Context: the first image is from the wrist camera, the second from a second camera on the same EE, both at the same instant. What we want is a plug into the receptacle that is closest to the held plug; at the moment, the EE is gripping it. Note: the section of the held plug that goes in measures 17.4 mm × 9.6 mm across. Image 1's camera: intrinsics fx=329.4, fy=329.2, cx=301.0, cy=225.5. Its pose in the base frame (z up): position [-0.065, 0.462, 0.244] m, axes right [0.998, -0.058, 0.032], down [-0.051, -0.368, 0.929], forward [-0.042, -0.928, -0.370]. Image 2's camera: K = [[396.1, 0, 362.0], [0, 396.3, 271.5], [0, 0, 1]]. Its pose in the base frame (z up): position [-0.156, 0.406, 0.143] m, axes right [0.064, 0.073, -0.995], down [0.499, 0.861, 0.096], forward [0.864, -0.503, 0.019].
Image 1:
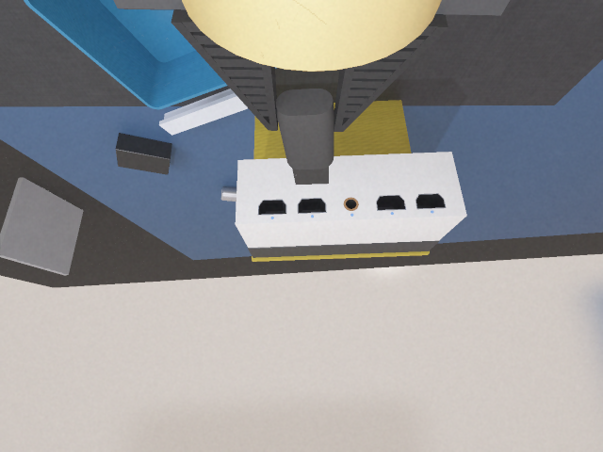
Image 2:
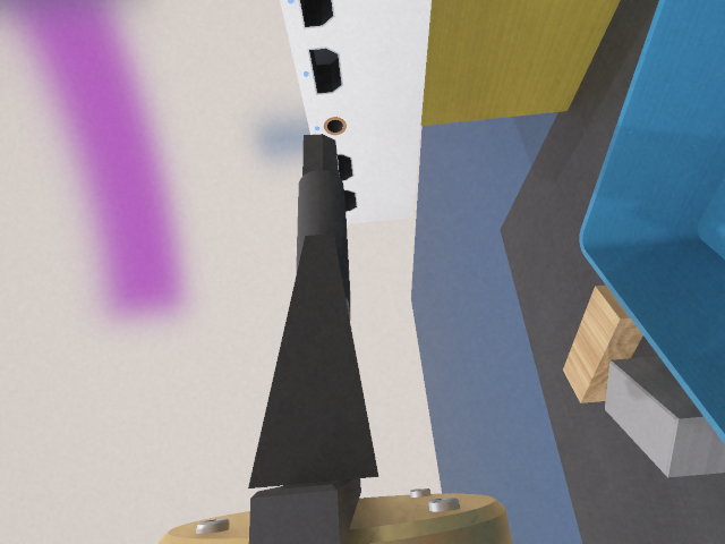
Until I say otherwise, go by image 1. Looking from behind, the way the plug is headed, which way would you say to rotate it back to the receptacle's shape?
Counterclockwise.
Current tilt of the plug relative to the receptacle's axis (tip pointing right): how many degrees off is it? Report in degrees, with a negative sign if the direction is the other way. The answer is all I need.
4
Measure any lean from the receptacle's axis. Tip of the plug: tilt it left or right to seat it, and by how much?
Left by 4°
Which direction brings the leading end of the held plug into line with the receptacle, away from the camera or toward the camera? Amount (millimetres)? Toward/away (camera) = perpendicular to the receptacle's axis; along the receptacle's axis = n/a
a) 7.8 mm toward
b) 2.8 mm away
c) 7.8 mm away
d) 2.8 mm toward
b
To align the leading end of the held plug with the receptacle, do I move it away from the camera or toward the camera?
Away
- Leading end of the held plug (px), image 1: (312, 176)
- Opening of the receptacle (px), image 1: (311, 205)
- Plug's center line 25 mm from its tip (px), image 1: (309, 149)
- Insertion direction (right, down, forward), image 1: [0.02, 0.37, 0.93]
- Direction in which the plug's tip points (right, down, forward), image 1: [0.08, 0.36, 0.93]
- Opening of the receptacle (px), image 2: (326, 71)
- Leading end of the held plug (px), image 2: (322, 155)
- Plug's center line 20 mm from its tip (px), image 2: (323, 203)
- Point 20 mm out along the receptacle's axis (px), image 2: (328, 108)
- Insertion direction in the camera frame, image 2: [-0.08, -0.88, 0.47]
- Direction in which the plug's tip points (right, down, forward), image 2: [-0.06, -0.85, 0.53]
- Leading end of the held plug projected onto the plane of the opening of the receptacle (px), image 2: (319, 71)
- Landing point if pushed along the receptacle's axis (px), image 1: (311, 209)
